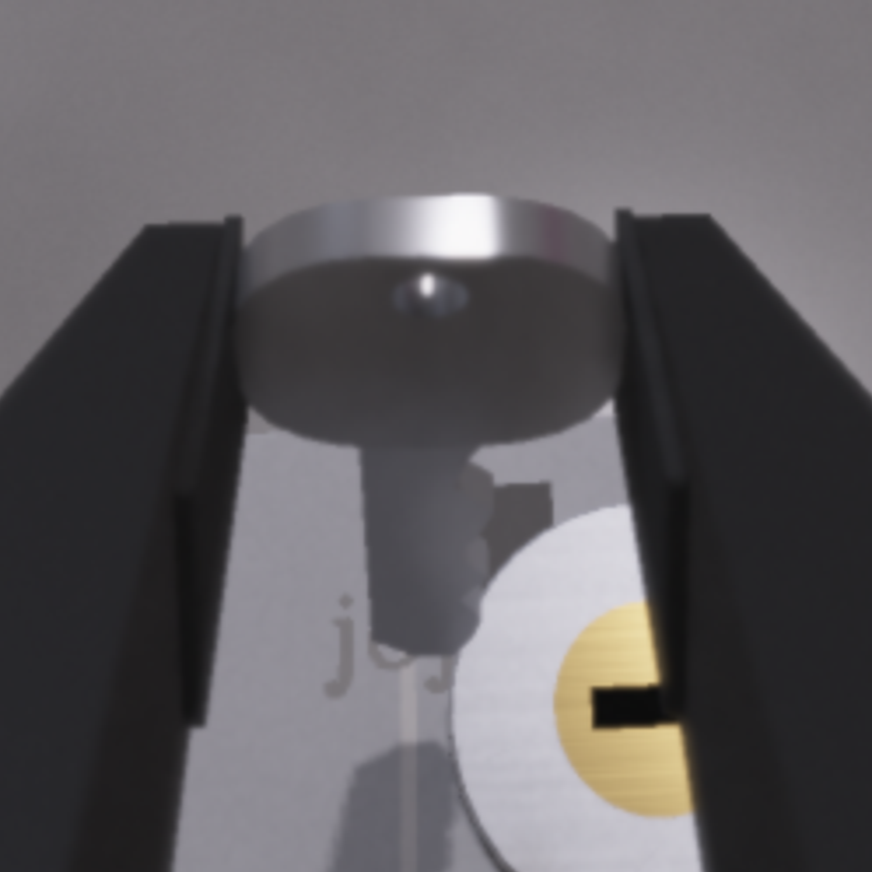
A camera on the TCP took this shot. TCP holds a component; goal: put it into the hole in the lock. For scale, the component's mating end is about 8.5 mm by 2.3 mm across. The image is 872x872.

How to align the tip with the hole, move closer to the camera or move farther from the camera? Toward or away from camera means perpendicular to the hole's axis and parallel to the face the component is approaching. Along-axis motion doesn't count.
Closer
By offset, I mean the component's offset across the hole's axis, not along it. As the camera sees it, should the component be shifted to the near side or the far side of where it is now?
the near side
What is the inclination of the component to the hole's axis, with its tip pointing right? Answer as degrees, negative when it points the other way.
-4
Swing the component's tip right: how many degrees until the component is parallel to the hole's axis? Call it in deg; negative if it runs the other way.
4
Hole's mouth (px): (655, 705)
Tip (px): (433, 639)
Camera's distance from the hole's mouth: 16.1 cm
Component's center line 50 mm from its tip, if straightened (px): (362, 261)
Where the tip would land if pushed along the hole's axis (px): (442, 685)
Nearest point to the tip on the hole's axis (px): (655, 660)
